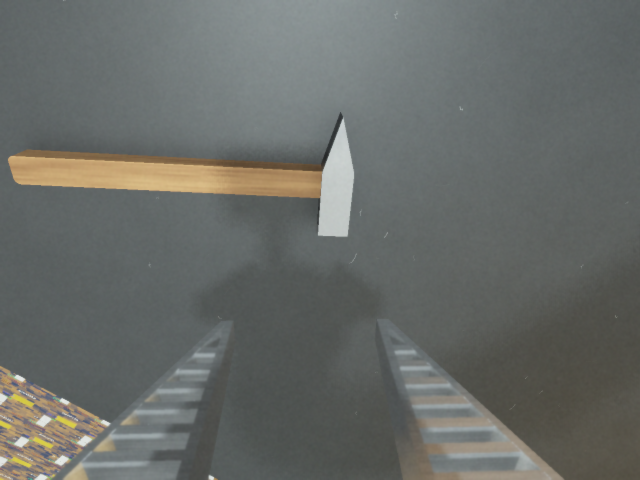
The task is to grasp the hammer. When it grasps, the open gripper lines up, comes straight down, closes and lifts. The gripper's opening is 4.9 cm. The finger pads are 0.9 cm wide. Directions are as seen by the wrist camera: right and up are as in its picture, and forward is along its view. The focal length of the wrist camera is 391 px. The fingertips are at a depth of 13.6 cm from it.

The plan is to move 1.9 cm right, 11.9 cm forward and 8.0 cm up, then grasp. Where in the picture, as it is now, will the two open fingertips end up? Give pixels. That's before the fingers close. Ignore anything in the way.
[304, 164] and [379, 164]

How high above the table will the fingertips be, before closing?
1.7 cm

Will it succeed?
Yes.

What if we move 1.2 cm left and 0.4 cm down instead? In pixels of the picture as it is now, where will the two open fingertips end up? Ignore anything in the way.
[201, 341] and [342, 339]

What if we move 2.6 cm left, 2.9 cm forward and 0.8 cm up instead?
[187, 295] and [304, 294]
